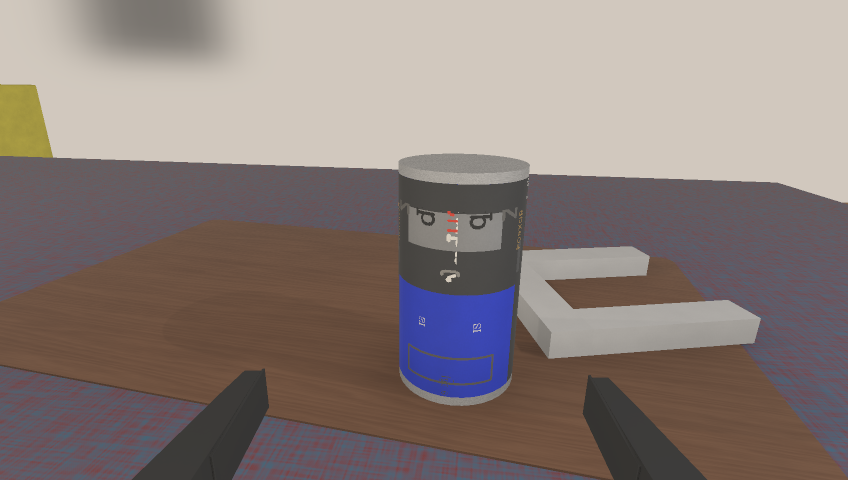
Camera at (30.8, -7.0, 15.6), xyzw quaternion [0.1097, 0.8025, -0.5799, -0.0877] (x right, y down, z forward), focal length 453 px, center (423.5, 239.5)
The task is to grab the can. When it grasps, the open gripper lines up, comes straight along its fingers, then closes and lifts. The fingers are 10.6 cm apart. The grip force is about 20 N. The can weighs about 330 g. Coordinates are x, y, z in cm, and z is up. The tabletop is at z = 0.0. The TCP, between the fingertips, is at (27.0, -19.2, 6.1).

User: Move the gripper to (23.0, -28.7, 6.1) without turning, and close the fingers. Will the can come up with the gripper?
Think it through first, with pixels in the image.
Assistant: Open fingertips: (351, 272) and (544, 275)
Their height above the table: 6.1 cm
Way in: clear.
The fingers overlap it by 3.3 cm from their tips.
Width at the pads: 6.5 cm
Once gripped, the pads press on it head-on.
Weight: about 330 g
Center of mass: (459, 273)
The pads can hold that.
Answer: Yes

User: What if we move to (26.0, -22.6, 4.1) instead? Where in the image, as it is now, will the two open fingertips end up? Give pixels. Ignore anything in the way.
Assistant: (299, 375) and (550, 380)

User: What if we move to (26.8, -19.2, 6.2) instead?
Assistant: (274, 385) and (591, 391)

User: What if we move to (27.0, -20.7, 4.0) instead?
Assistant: (273, 410) and (554, 416)

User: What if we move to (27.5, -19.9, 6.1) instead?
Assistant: (252, 376) and (560, 383)

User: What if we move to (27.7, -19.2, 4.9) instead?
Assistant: (251, 420) and (564, 427)

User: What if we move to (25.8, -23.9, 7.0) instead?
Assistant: (298, 298) and (545, 303)

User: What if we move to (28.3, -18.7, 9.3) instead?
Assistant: (210, 311) and (569, 318)

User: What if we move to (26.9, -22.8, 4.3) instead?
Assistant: (276, 372) and (529, 377)
